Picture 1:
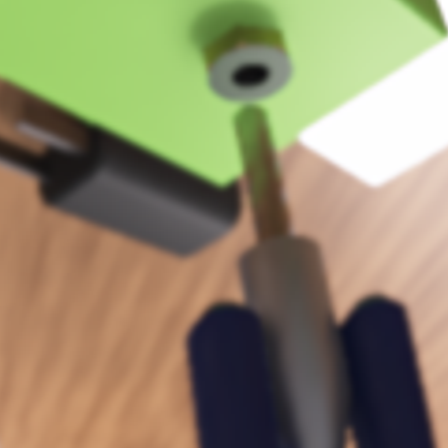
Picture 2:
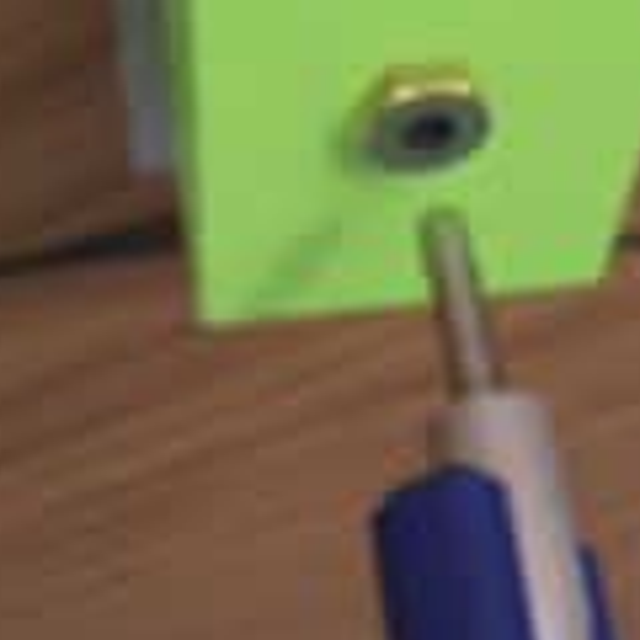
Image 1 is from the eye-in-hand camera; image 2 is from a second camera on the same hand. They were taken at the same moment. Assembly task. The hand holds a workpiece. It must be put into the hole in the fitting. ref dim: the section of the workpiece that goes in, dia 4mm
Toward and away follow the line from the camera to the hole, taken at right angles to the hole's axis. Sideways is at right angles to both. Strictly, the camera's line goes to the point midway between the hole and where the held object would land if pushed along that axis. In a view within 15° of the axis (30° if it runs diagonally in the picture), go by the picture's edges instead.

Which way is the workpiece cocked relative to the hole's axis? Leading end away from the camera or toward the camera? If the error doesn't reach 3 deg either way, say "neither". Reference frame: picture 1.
neither

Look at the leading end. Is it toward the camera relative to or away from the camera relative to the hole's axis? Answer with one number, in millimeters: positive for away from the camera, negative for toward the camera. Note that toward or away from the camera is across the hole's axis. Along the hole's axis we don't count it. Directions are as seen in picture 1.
-1.8

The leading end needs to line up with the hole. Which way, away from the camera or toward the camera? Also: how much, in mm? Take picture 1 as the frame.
away, 1.8 mm

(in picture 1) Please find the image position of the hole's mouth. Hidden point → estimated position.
(250, 75)

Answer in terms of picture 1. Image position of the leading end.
(249, 111)

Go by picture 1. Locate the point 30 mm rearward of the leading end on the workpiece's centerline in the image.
(299, 368)

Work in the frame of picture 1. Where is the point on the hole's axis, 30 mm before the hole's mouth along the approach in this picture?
(292, 314)

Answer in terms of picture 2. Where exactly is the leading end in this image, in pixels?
(439, 216)

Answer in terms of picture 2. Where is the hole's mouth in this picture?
(428, 133)

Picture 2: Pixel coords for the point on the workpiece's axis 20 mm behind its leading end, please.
(490, 451)

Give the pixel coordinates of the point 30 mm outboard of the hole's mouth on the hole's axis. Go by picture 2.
(513, 489)

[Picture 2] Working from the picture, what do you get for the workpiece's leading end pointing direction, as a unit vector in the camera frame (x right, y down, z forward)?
[0.00, -0.80, 0.60]

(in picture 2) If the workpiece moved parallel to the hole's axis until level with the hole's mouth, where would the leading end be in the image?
(422, 150)

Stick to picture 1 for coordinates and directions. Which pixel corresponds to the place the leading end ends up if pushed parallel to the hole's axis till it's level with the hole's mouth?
(240, 66)
